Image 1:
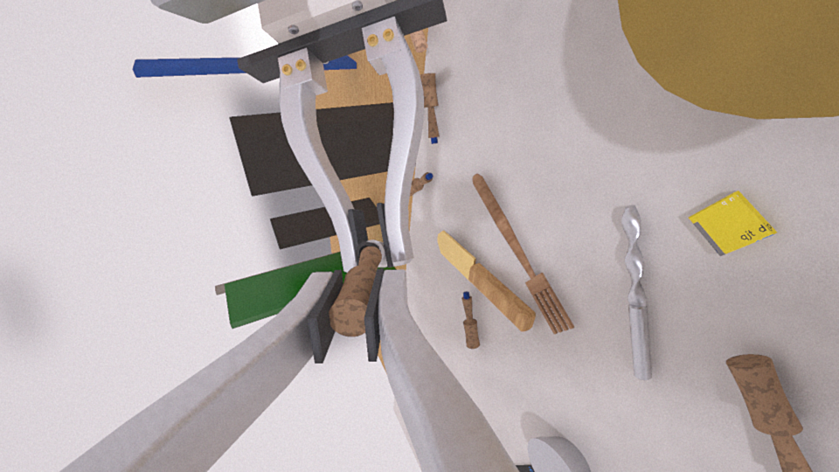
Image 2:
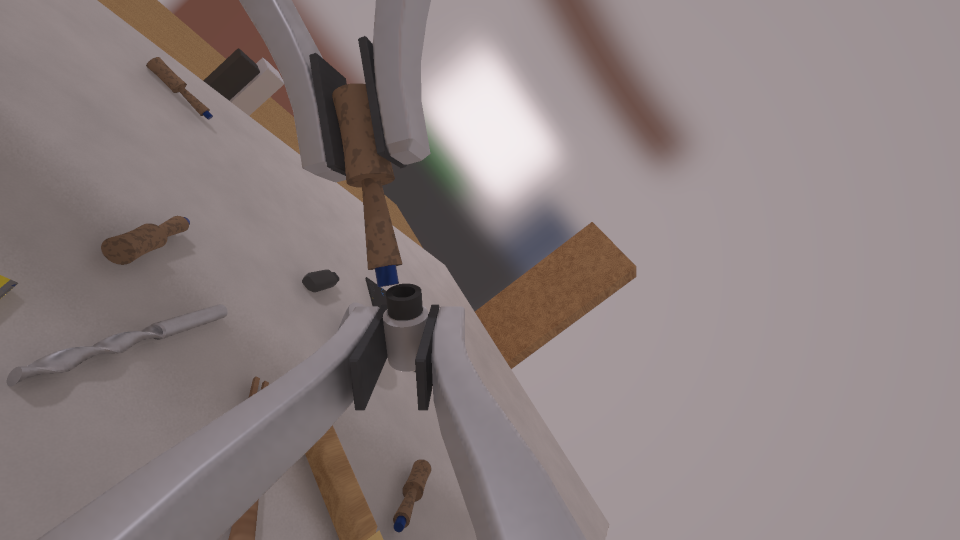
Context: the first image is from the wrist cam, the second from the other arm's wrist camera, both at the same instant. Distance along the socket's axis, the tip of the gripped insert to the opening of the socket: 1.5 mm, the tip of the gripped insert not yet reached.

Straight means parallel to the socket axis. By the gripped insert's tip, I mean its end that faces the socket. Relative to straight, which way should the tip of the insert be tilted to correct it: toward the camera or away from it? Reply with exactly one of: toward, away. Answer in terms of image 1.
toward

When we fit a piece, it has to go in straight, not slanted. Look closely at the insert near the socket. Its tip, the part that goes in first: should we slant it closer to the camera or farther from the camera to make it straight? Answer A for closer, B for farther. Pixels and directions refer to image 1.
A

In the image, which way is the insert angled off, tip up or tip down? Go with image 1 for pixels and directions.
Tip up

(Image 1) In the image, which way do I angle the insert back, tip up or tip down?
Tip down

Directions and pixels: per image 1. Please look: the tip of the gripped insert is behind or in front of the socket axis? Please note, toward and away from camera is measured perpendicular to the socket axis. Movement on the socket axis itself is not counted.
in front

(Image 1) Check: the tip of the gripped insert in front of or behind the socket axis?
in front
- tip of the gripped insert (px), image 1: (372, 252)
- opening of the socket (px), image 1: (365, 252)
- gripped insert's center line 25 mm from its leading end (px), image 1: (364, 275)
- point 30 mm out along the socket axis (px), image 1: (332, 246)
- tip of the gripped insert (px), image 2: (388, 285)
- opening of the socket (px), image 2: (403, 291)
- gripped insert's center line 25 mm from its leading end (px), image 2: (373, 197)
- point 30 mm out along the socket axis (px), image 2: (393, 184)
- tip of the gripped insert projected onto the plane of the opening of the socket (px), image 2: (389, 290)
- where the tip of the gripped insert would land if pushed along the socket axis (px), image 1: (374, 252)
